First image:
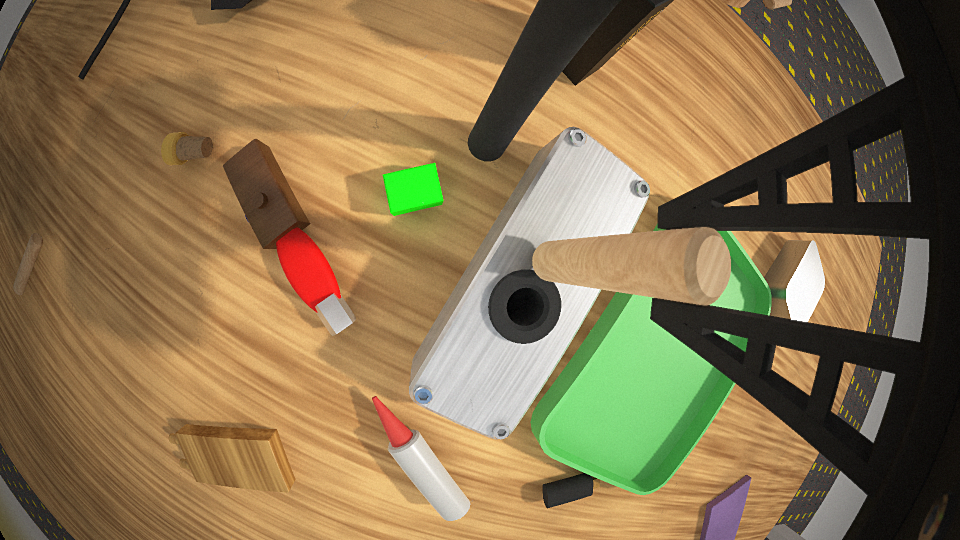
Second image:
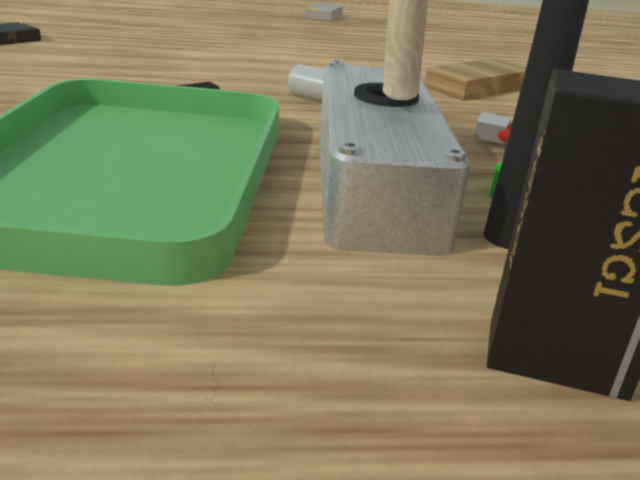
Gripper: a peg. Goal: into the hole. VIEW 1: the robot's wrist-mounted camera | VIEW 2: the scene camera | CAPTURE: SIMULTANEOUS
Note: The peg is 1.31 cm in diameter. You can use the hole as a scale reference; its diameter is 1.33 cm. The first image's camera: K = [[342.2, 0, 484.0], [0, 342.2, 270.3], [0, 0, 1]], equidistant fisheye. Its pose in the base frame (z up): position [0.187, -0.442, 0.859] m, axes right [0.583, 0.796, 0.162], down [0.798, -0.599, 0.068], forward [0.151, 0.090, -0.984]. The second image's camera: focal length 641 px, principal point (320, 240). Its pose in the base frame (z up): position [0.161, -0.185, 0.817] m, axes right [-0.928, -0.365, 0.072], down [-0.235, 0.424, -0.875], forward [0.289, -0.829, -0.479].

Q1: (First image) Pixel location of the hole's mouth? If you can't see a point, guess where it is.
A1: (526, 307)
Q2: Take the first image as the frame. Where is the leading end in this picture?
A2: (548, 261)
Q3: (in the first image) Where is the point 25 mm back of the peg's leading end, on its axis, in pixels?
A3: (588, 262)
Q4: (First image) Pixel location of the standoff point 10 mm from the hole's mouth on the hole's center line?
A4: (535, 313)
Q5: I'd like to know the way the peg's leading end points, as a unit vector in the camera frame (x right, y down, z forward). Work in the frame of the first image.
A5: [-0.25, -0.04, 0.97]
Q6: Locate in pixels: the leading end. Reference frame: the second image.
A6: (400, 95)
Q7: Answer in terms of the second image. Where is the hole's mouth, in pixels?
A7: (386, 91)
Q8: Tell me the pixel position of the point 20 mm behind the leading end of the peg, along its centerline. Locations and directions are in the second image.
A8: (405, 40)
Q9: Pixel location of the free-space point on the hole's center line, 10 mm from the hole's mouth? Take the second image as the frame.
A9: (390, 65)
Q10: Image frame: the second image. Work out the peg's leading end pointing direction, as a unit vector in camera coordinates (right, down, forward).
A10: [-0.01, 0.84, 0.54]
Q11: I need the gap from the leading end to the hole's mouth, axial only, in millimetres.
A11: 3 mm
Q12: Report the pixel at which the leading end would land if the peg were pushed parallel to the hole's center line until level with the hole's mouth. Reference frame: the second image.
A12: (399, 104)
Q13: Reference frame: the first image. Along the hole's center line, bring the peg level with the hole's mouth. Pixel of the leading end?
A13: (545, 260)
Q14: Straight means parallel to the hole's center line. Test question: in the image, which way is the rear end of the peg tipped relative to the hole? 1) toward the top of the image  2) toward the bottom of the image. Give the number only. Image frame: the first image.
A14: 1
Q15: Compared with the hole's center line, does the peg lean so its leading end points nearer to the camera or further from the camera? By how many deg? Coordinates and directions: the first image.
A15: Nearer, 4°
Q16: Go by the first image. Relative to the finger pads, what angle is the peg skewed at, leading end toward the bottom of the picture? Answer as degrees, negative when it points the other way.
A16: 2
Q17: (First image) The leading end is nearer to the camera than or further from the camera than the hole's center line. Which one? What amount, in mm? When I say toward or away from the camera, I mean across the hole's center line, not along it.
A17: Further, 1 mm
